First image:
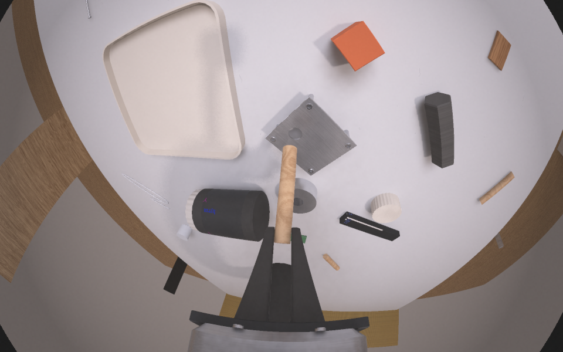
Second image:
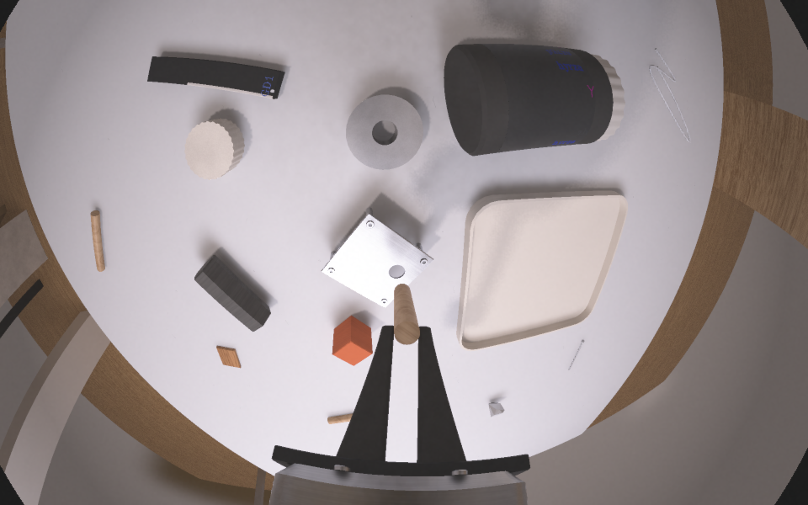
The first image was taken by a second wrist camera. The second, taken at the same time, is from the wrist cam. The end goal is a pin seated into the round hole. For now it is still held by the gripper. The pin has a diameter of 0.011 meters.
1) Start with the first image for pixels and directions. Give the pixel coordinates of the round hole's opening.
(295, 133)

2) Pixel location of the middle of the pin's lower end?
(289, 148)

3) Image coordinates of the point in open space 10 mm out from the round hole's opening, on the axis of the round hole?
(293, 139)

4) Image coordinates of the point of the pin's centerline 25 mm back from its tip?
(287, 179)

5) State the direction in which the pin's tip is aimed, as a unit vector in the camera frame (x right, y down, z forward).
[0.09, -0.92, 0.39]

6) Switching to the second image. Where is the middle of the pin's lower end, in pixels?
(402, 291)

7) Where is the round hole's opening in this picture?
(396, 271)

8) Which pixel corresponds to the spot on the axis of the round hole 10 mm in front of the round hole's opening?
(398, 279)

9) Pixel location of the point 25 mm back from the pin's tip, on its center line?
(403, 302)

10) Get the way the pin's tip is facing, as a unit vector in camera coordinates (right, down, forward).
[-0.02, -0.10, 0.99]

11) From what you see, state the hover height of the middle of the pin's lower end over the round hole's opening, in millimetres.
23.1 mm

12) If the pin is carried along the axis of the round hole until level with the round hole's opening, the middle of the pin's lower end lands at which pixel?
(398, 271)

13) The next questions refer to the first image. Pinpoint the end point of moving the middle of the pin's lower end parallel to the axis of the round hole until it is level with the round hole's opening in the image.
(294, 133)

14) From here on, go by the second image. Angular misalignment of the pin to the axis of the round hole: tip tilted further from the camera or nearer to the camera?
further

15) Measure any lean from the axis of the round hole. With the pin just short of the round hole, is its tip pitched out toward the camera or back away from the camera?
Back away from the camera

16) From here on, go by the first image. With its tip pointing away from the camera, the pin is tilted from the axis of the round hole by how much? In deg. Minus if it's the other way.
-23

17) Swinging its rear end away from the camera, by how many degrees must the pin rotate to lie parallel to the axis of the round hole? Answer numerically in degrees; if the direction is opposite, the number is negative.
-23
